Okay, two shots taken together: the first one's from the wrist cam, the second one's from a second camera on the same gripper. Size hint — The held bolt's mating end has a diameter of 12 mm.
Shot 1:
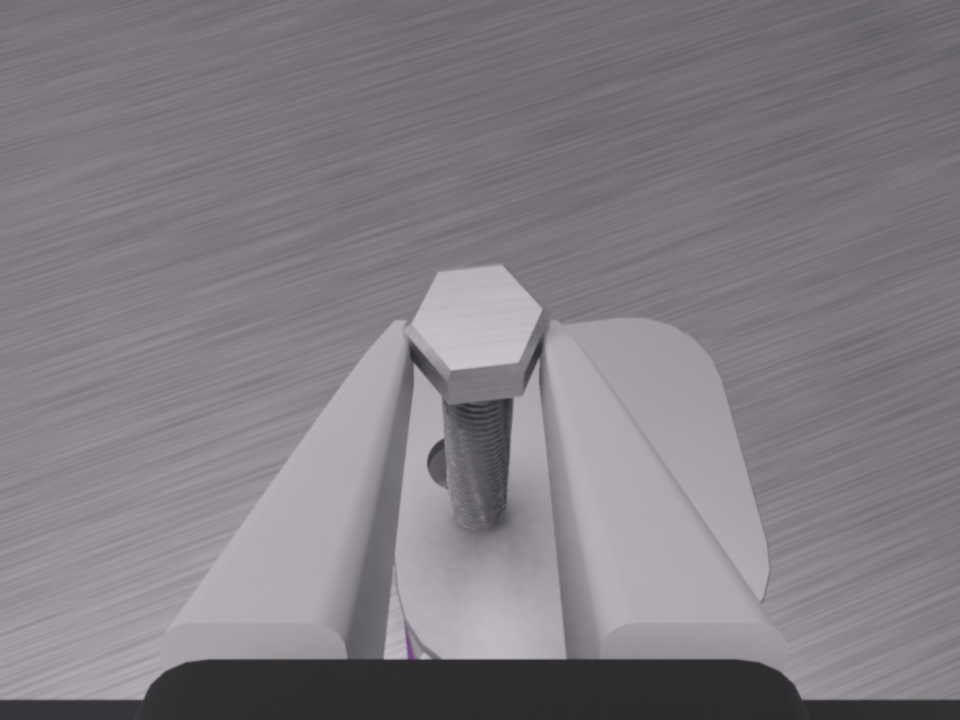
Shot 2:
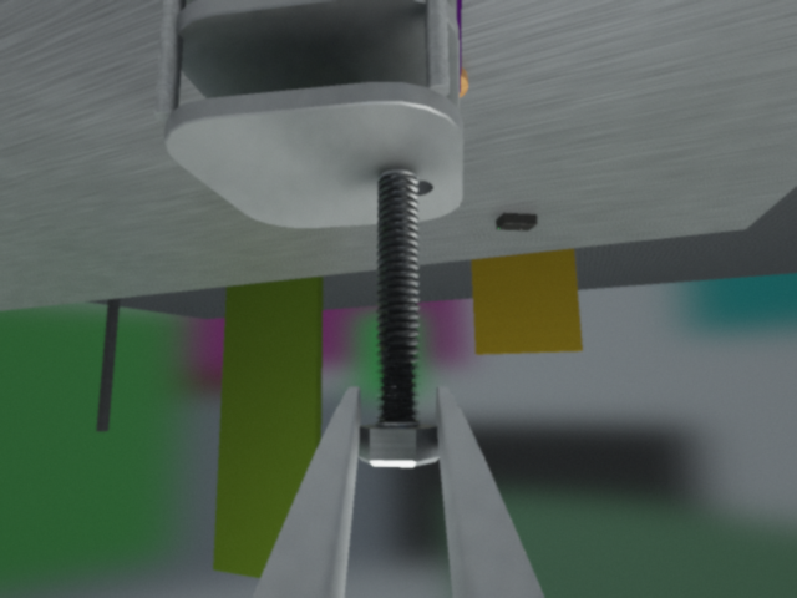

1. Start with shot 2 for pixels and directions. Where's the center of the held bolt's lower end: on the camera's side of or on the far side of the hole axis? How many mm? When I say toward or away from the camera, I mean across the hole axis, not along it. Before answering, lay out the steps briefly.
Shot 2: leading end at (397, 178), hole at (412, 188)
Shot 1: leading end at (478, 504), hole at (457, 462)
Let g be the gap along the axis, d the offset away from shot 2's camera, and s the offset to the right in shot 2
s ≈ -4.2 mm
In shot 2 it looks -2.9 mm out along the axis: 0.92 g + 0.4 d + 0.01 s = -2.9
In shot 1 it looks -9.0 mm out along the axis: 0.42 g + 0.91 d + 0.06 s = -9.0
Solving: g = 1.3 mm, d = -10.2 mm
Answer: Camera's side, 10.2 mm

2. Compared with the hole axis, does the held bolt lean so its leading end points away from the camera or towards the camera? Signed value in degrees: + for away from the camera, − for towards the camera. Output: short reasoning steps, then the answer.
If it were straight, the held bolt would be seen about 65° from end-on
It's seen about 64° from end-on
Its back end leans 65 - 64 = 1° towards the camera, so its leading end points away from the camera
Answer: 1

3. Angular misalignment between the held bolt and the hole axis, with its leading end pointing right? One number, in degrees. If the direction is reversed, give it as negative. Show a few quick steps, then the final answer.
Leading end at (397, 178)
50 mm back along its center line: (397, 355)
If it were straight, that would be at (401, 355)
The difference has a component of 3.1 px left
At about 3.79 px/mm, that's 3.1 / 3.79 = 0.8 mm
Its back end leans asin(0.8 / 50) = 1° that way, so its leading end points right
Answer: 1
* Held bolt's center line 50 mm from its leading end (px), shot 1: (477, 397)
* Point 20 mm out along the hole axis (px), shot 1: (453, 419)
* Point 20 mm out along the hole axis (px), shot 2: (413, 251)
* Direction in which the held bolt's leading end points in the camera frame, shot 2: [0.00, -0.98, 0.20]
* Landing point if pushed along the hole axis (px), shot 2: (397, 174)
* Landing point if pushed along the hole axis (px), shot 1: (478, 506)
